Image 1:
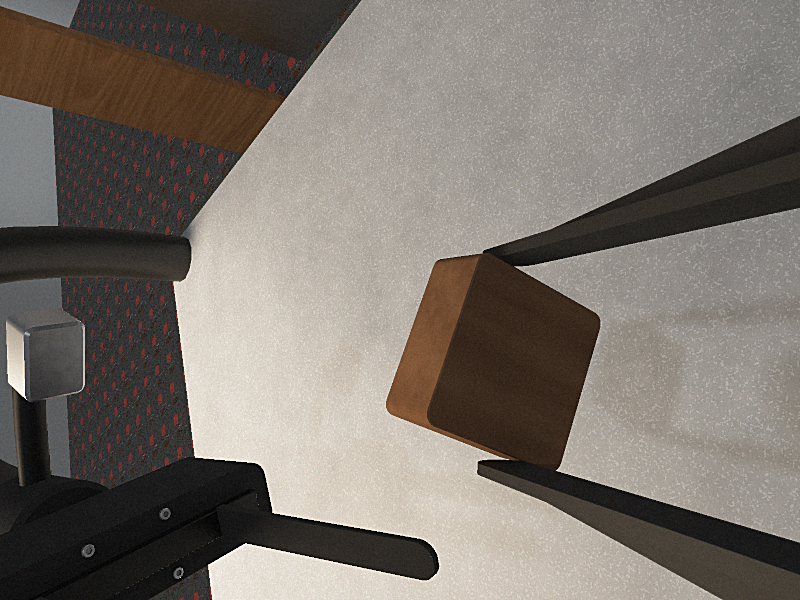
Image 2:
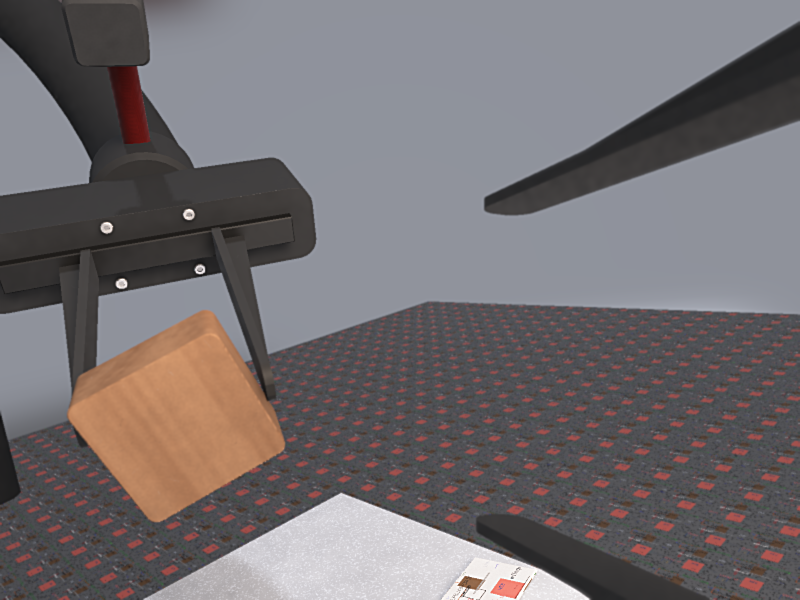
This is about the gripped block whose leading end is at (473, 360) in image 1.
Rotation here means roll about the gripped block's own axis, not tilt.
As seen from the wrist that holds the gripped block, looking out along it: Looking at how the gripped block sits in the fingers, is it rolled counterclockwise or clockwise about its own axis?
Clockwise
